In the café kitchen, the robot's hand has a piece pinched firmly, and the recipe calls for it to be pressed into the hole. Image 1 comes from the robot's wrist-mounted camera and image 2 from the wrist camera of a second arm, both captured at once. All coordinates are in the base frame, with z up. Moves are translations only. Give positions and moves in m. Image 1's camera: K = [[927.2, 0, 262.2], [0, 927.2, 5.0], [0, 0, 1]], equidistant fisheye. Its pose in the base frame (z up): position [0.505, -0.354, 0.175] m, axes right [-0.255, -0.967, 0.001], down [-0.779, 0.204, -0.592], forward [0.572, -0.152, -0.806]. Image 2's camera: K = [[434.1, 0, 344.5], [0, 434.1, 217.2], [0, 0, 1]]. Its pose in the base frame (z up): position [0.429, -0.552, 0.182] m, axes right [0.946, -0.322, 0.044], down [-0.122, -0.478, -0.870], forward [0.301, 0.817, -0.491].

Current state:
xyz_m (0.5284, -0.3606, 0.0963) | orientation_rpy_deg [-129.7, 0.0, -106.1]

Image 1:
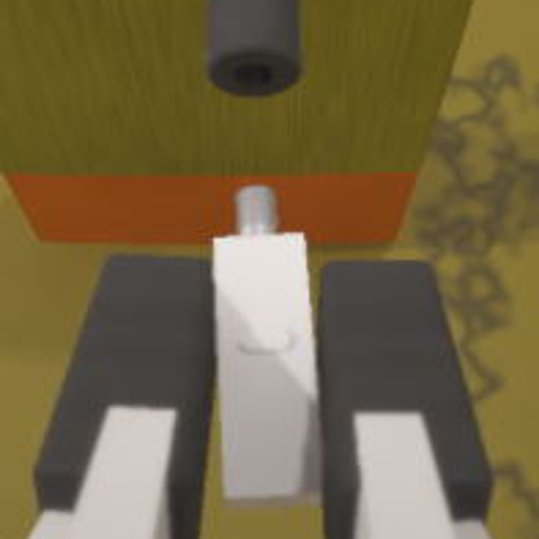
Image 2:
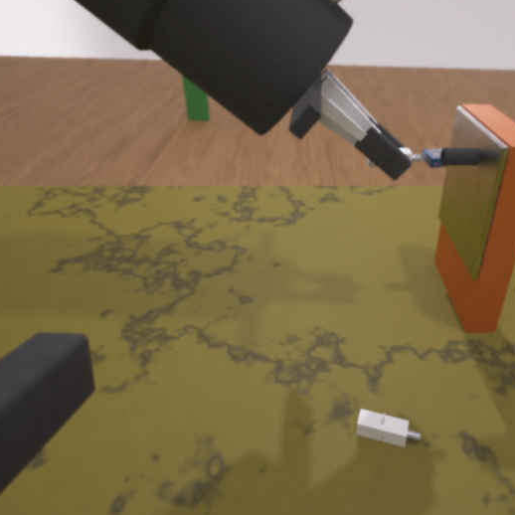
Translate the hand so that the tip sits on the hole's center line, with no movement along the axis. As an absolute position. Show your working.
Now at (0.5284, -0.3606, 0.0963)
Move by (0.0000, 0.0000, 0.0012)
x: 0.5284 + 0.0000 = 0.5284
y: -0.3606 + 0.0000 = -0.3606
z: 0.0963 + 0.0012 = 0.0975
Final answer: (0.5284, -0.3606, 0.0975)
